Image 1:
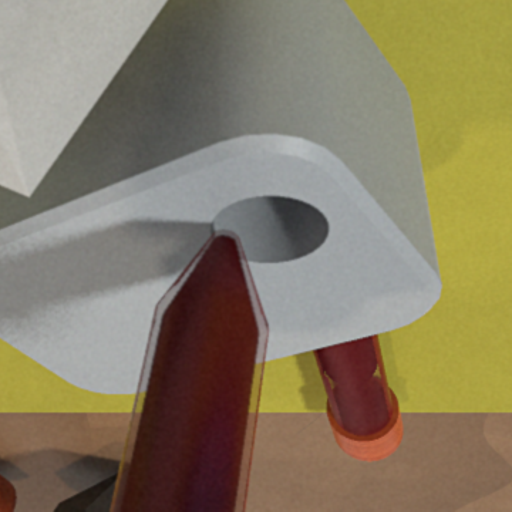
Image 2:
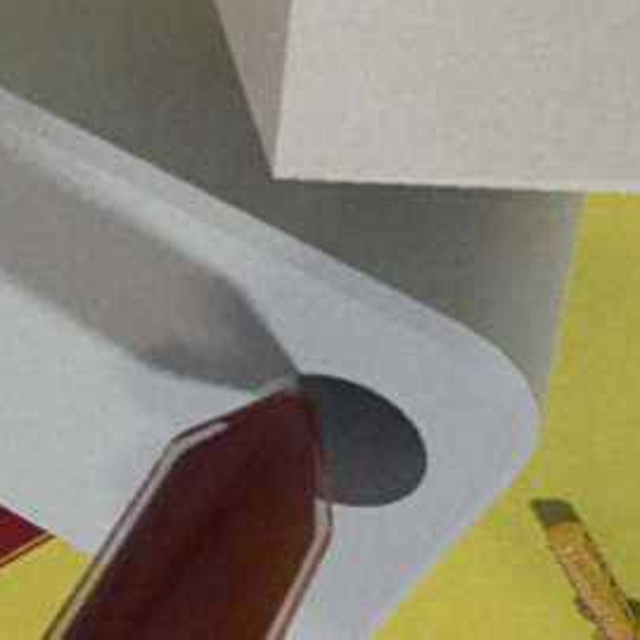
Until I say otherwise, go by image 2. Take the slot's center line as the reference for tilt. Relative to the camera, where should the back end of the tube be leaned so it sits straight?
Away from the camera
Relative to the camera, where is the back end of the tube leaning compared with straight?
Toward the camera
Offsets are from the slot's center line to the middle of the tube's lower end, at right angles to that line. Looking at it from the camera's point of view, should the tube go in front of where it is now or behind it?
behind
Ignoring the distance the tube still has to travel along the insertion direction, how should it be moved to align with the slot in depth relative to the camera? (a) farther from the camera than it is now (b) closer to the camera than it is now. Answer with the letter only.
a
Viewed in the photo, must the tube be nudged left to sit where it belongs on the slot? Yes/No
No
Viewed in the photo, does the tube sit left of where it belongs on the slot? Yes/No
Yes
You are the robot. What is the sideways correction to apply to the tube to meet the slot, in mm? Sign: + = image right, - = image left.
+4.3 mm
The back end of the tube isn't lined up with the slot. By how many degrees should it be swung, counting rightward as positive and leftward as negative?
+6°
